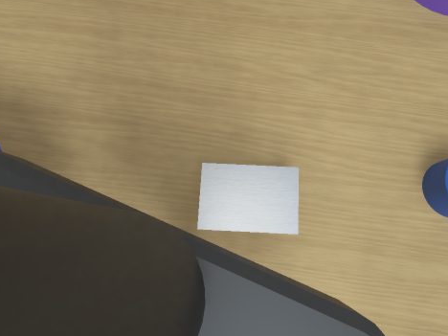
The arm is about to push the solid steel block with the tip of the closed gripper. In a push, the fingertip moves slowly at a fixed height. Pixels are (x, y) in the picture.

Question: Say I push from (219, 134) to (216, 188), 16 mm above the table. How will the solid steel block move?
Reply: It slides, and turns counterclockwise by about 25° (seen from above).
